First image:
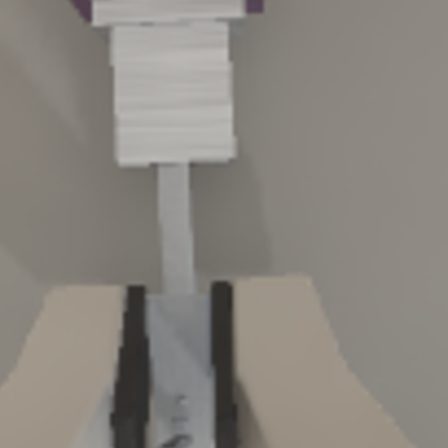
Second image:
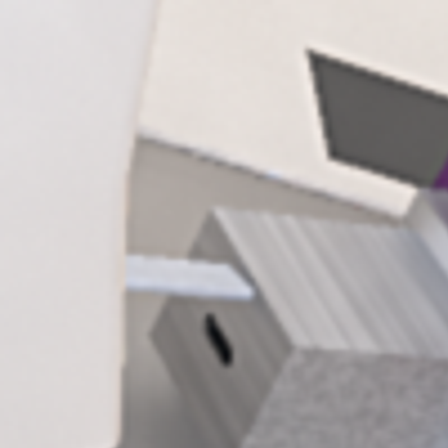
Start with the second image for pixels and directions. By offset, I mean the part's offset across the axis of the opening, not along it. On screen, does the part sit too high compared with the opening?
Yes

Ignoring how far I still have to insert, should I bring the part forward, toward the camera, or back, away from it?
I should bring it back.
